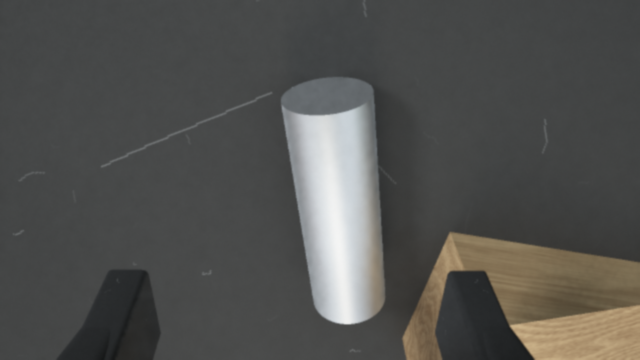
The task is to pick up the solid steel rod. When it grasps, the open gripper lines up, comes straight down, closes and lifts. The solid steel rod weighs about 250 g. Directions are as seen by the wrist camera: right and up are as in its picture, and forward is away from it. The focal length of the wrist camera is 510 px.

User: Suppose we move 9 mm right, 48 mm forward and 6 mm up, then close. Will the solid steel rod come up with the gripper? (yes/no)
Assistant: no

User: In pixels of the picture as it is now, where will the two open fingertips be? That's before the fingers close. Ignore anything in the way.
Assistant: (243, 237) and (431, 238)

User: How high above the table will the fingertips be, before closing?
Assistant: 23 mm
